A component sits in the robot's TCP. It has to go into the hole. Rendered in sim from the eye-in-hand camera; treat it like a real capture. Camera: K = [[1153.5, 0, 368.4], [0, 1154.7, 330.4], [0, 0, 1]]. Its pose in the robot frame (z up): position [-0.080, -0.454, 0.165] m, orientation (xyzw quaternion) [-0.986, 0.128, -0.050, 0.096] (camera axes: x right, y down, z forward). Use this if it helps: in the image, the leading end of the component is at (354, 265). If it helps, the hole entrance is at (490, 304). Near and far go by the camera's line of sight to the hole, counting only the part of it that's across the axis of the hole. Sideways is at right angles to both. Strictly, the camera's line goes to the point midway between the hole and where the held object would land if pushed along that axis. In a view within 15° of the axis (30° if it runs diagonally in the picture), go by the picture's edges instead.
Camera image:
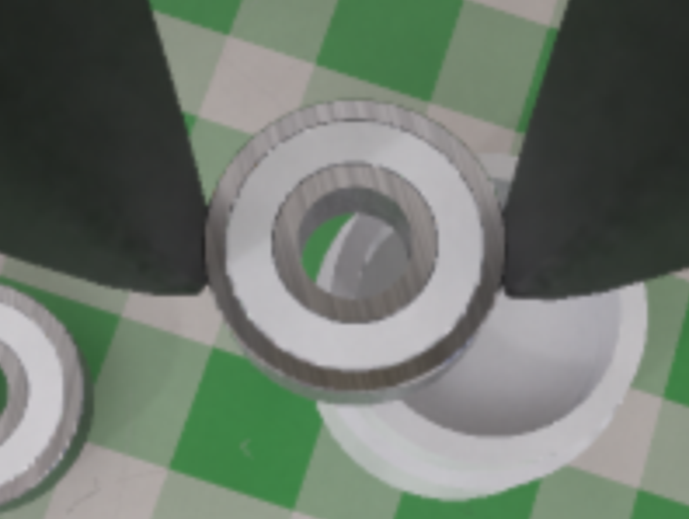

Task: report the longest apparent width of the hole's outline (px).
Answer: 267
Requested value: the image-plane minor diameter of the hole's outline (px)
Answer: 255
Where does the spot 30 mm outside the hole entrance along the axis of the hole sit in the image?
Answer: (546, 233)
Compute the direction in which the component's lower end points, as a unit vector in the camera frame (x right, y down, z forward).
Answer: [-0.01, 0.19, 0.98]
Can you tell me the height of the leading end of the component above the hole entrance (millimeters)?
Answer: 9.1
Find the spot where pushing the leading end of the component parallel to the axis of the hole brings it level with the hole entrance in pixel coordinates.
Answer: (350, 285)
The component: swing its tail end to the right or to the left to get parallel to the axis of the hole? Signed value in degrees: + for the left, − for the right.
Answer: -2.7
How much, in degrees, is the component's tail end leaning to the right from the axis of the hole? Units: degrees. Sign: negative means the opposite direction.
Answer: -2.7
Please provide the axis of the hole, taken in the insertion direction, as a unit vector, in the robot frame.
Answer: [0.00, 0.00, -1.00]
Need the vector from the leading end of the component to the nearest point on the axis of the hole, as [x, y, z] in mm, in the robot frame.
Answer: [15.6, -6.4, 0.0]
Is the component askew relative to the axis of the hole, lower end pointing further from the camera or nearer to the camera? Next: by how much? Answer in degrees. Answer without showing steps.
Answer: 2.0° further
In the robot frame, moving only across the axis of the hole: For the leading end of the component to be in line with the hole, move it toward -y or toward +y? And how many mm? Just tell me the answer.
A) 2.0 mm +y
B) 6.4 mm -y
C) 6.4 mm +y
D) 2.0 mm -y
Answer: B
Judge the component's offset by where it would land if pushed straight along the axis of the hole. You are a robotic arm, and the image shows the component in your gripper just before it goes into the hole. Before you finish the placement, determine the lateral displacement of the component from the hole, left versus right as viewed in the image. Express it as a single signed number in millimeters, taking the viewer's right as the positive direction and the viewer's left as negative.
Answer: -15.9 mm
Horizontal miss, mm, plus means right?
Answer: -15.9 mm
